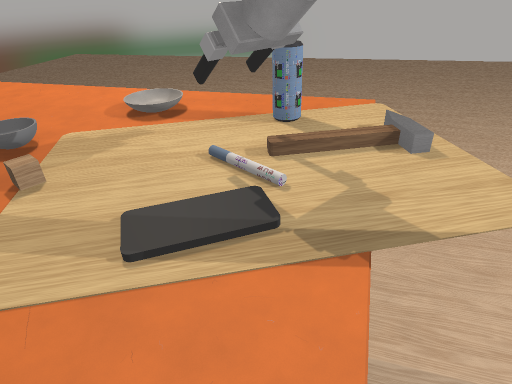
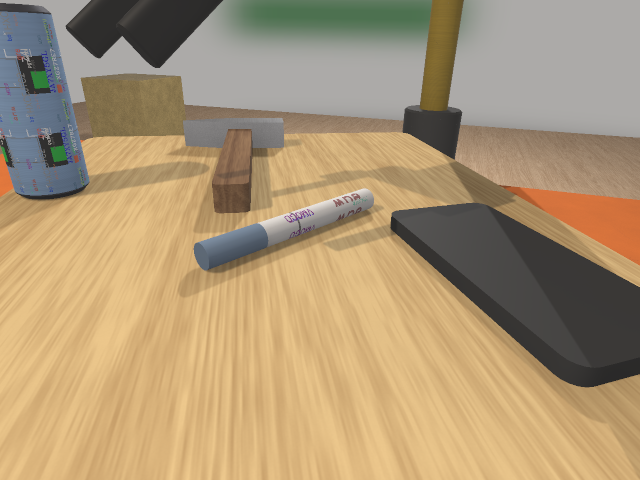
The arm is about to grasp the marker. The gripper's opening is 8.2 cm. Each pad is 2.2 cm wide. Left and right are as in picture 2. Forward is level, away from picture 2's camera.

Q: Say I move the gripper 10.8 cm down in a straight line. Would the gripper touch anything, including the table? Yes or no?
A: Yes
